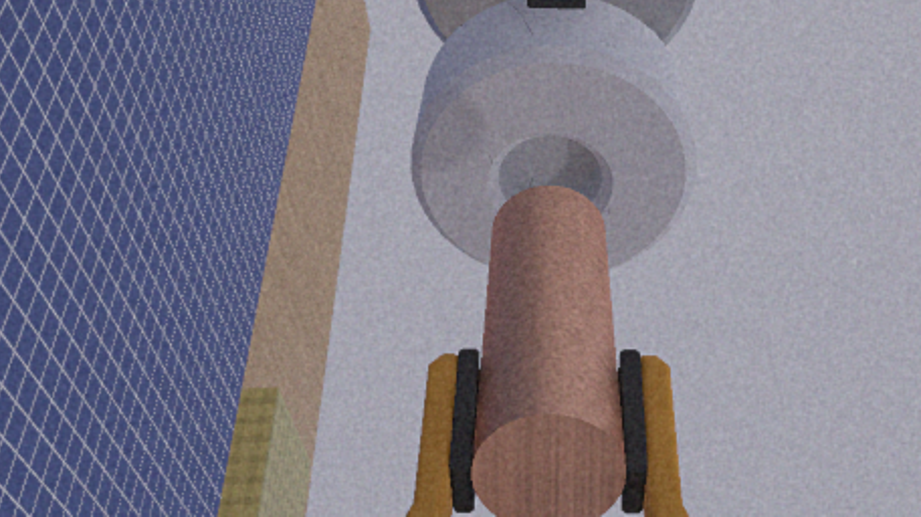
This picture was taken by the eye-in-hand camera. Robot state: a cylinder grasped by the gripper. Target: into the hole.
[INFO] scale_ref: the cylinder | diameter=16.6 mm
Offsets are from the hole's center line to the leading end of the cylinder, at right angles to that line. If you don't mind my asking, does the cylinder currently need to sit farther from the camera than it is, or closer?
farther
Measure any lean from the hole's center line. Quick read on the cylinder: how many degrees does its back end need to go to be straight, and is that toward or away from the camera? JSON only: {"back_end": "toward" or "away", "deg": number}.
{"back_end": "away", "deg": 5.1}
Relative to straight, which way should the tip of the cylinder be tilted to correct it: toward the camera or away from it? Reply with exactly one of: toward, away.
toward
